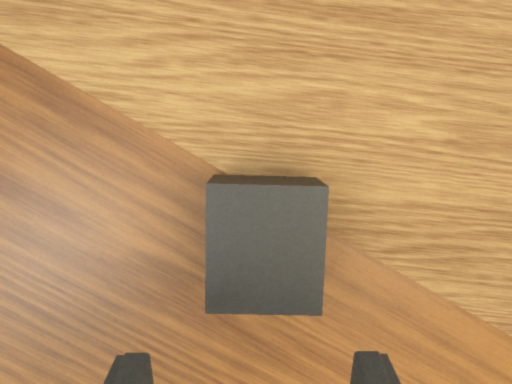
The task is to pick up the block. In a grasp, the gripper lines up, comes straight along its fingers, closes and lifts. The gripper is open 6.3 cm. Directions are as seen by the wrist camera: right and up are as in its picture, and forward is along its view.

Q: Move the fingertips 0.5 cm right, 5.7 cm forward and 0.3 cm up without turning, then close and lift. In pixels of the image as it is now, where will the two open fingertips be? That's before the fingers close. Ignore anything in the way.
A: [194, 309] and [331, 309]

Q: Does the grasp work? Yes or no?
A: No

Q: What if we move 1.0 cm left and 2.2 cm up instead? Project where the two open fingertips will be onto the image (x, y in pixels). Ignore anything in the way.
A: [121, 303] and [320, 302]

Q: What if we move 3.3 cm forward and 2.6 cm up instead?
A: [174, 270] and [331, 269]
